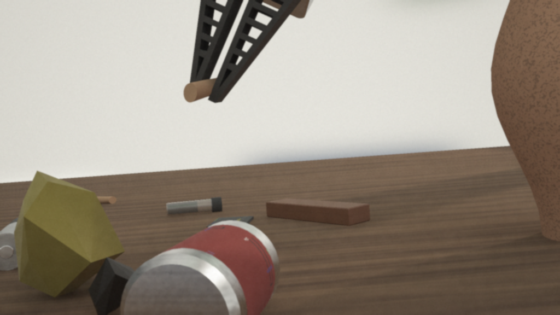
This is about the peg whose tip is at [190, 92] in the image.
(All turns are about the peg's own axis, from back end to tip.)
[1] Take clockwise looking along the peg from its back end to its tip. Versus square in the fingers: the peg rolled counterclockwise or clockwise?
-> Clockwise

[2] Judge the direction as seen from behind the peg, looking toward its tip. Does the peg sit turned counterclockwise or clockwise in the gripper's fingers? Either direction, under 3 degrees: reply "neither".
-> Clockwise

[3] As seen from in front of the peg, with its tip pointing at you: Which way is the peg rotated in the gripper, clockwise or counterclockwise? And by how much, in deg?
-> Counterclockwise, 18.4 degrees

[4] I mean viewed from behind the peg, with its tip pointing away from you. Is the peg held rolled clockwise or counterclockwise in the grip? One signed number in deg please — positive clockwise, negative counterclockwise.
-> 18.4
